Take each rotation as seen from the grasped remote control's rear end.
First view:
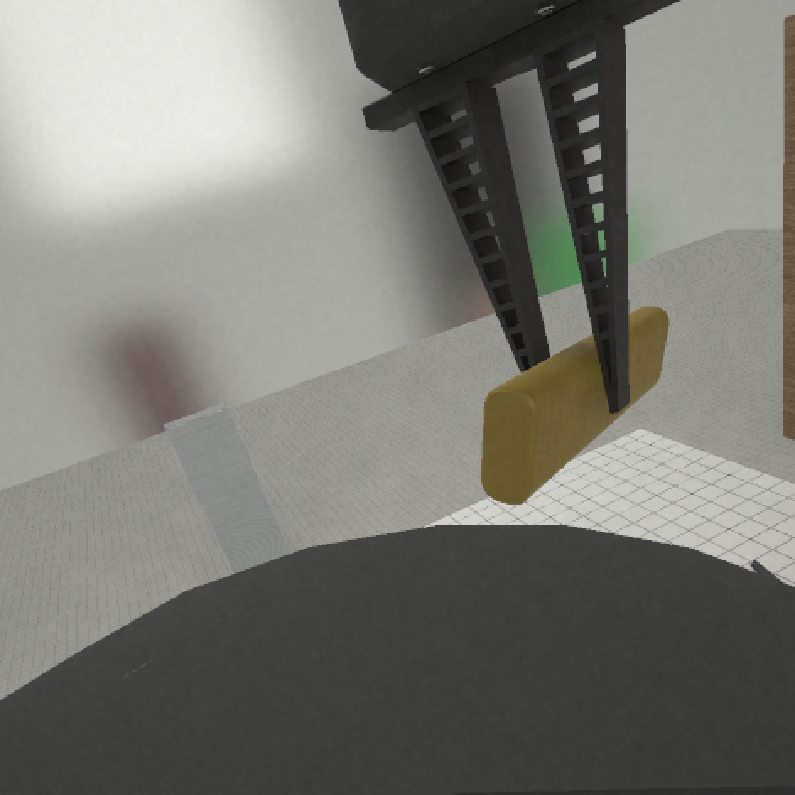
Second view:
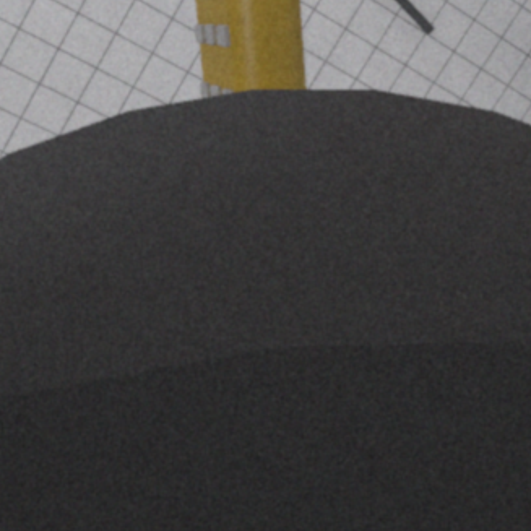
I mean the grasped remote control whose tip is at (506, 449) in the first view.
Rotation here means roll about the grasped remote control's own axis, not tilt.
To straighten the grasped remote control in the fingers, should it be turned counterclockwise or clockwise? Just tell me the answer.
clockwise

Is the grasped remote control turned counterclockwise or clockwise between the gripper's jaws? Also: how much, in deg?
counterclockwise, 20°
